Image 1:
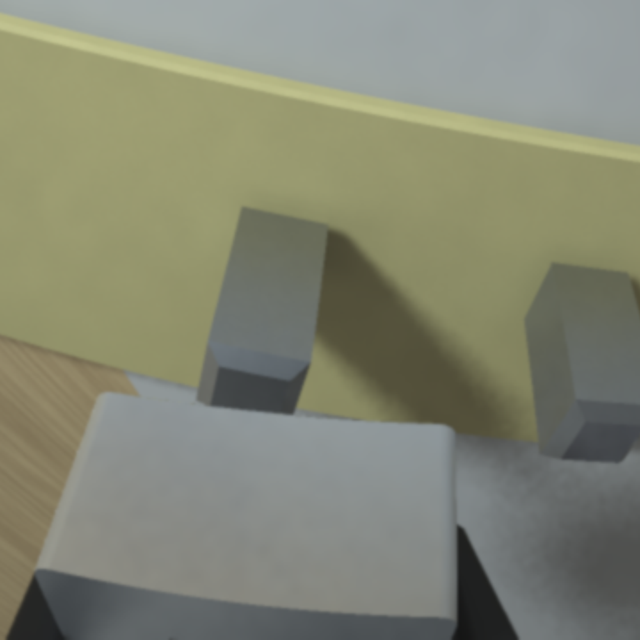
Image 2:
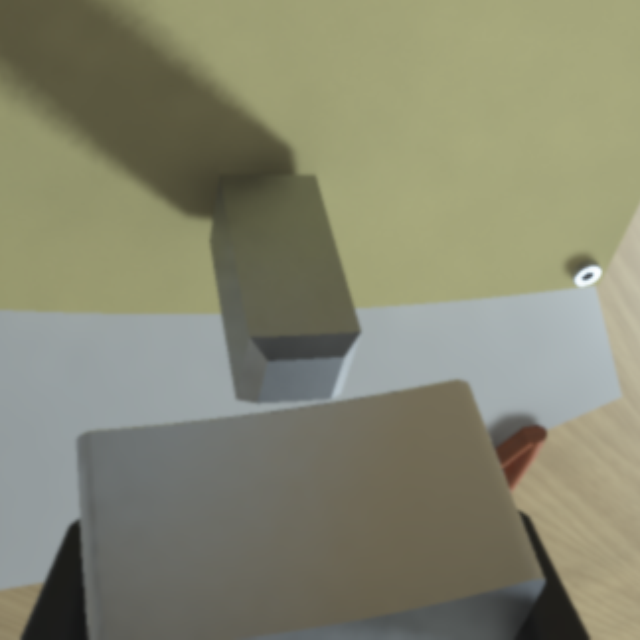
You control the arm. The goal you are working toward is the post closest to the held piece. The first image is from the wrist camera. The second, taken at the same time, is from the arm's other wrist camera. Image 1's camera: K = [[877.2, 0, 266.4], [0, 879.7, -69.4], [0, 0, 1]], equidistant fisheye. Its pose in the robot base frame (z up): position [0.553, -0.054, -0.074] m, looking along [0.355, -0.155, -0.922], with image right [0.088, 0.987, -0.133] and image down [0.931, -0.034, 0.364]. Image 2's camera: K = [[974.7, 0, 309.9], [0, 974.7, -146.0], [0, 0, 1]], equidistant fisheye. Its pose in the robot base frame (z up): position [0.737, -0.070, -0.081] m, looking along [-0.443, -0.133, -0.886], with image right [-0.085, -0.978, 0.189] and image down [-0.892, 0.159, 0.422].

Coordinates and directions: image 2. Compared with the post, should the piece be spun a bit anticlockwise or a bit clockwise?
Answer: clockwise

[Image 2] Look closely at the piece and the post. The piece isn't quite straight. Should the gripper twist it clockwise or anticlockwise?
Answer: clockwise

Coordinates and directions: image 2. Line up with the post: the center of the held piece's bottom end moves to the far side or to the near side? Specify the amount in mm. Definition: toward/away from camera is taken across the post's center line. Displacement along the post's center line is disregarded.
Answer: far side, 1.4 mm

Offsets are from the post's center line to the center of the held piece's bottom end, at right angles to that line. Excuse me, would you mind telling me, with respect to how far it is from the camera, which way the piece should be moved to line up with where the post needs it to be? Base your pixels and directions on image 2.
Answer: Farther from the camera
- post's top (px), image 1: (248, 394)
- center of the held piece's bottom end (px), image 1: (272, 502)
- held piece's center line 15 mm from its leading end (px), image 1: (253, 617)
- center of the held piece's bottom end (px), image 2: (279, 496)
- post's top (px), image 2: (300, 381)
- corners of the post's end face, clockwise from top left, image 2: (267, 361), (344, 357), (330, 399), (257, 403)
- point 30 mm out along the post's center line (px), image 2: (358, 617)
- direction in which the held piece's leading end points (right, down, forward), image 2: [-0.19, -0.42, 0.89]
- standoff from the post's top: 15.1 mm
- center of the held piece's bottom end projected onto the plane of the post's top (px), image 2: (256, 382)
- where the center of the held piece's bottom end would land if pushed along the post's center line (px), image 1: (288, 403)
